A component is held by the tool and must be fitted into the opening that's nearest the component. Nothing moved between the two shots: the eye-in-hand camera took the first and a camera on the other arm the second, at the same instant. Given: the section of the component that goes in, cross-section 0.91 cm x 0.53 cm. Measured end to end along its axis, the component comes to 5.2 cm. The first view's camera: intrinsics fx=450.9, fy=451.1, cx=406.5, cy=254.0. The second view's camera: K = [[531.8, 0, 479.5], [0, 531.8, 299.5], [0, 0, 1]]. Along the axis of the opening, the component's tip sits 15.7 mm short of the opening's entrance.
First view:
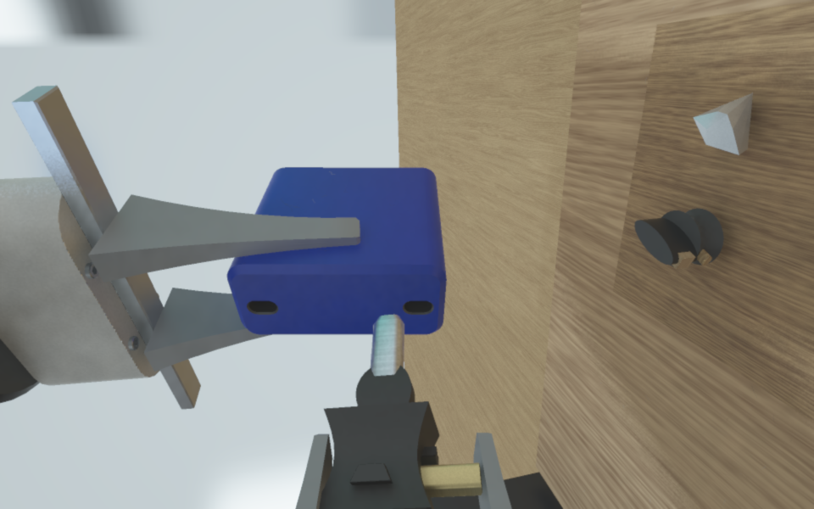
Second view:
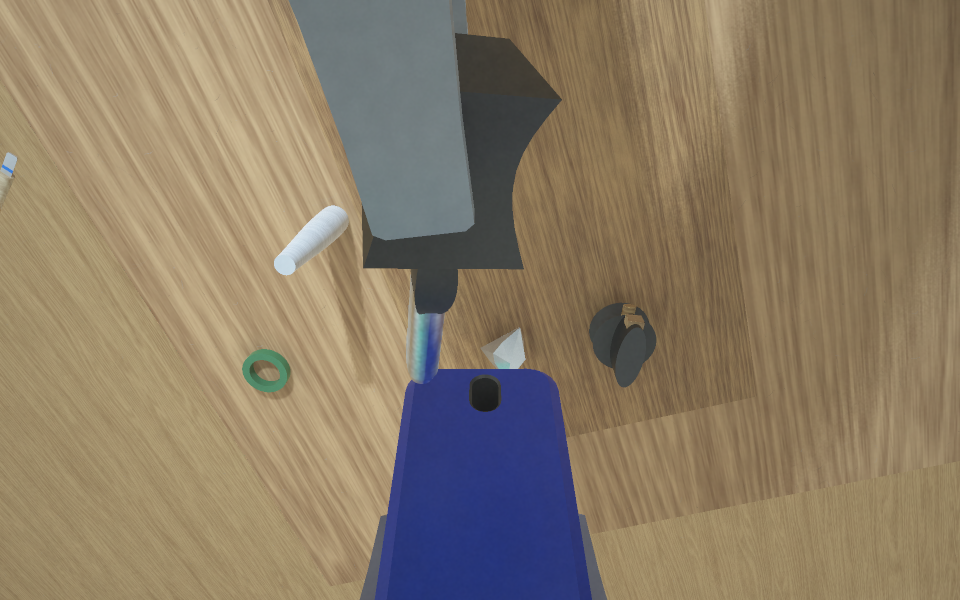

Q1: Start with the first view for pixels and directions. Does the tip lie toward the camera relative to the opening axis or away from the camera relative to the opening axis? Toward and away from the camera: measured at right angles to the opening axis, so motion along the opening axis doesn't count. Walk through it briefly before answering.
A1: The first view: tip at [389, 318], opening at [418, 307]
The second view: tip at [420, 369], opening at [485, 392]
Let g be the gap along the axis, d the offset away from the first view's camera, and s the offset to the right in the first view
s ≈ -9.0 mm
In the first view it looks 3.0 mm out along the axis: 0.72 g + 0.7 d + 0.03 s = 3.0
In the second view it looks -11.4 mm across the axis (right is positive): 1.0 d - 0.01 s = -11.4
Solving: g = 15.7 mm, d = -11.5 mm
Answer: Toward
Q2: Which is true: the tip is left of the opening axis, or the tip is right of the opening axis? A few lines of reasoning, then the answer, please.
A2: Tip at [389, 318], opening at [418, 307]
Gap along the axis ≈ 15.7 mm
Pushed straight in, it lands at [390, 282]
Its miss has a component of 27.6 px left
Scale that way ≈ 3.06 px/mm
Offset = 27.6 / 3.06 = 9.0 mm
Answer: Left
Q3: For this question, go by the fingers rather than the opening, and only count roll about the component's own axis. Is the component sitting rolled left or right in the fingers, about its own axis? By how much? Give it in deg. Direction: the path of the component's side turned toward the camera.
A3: Left, 10 degrees
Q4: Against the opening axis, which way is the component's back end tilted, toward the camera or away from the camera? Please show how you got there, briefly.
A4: If it were straight, the component would be seen about 47° from end-on
It's seen about 55° from end-on
Its back end leans 55 - 47 = 8° away from the camera, so its tip points toward the camera
Answer: Away
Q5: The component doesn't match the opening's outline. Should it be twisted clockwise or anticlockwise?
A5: clockwise
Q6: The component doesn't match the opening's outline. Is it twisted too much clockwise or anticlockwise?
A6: anticlockwise
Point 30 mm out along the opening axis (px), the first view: [420, 384]
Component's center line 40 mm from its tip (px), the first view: [382, 462]
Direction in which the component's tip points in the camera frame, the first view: [0.01, -0.73, 0.68]
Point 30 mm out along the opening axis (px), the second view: [485, 273]
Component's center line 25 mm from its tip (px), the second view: [431, 251]
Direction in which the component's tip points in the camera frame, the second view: [-0.13, 0.78, 0.61]
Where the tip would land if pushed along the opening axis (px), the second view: [426, 427]
